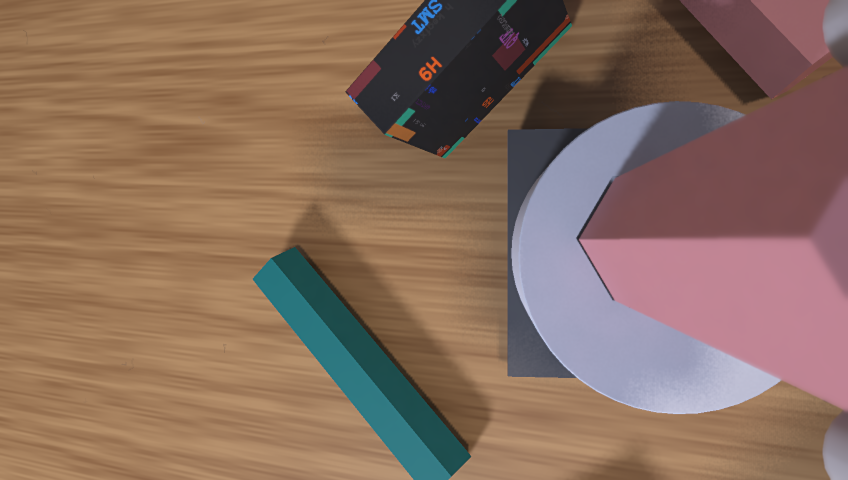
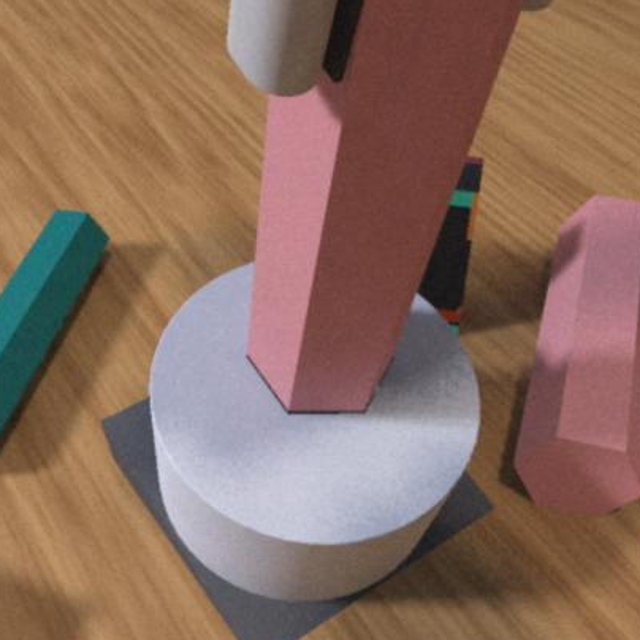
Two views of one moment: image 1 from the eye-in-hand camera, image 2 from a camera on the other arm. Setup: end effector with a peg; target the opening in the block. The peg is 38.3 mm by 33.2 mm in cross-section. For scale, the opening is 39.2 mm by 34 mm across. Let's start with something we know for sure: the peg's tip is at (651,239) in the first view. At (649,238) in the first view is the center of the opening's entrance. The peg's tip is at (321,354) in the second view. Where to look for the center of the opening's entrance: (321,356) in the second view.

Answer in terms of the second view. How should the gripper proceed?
It's lined up and straight, so push it straight in.
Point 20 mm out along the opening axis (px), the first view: (671,238)
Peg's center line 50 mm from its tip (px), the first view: (721,239)
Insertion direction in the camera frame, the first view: [0.10, 0.00, 1.00]
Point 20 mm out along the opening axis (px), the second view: (332,311)
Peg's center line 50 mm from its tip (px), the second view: (352,221)
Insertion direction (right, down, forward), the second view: [-0.16, 0.47, 0.87]
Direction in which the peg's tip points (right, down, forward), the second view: [-0.16, 0.47, 0.87]
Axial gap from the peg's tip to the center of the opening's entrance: 1.6 mm
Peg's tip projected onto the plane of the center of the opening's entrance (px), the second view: (320,357)
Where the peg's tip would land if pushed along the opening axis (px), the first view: (650,239)
